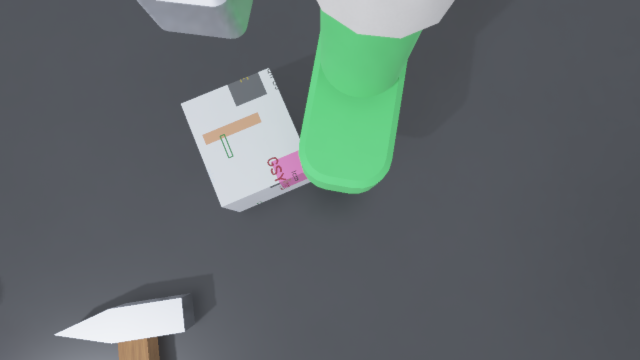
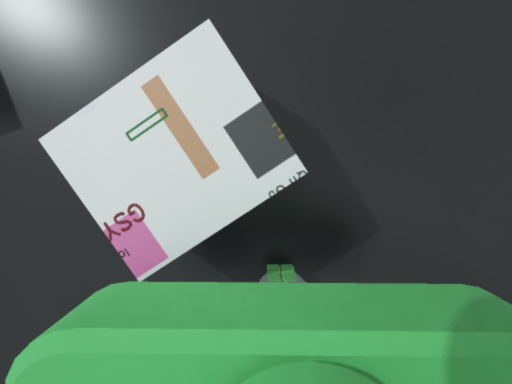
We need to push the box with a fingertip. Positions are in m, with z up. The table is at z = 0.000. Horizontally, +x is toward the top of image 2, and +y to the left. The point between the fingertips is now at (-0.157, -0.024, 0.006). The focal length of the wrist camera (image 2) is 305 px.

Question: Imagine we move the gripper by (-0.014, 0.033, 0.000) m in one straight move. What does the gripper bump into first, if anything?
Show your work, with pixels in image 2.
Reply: Path of the gripper's tip: (279, 278) to (221, 302)
Height above the table: 0.006 m to 0.006 m
Nothing is in the way.
Answer: Nothing

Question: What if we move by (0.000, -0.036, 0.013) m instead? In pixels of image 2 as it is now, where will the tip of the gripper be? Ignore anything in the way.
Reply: (351, 288)

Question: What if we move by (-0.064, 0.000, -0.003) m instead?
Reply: (278, 382)
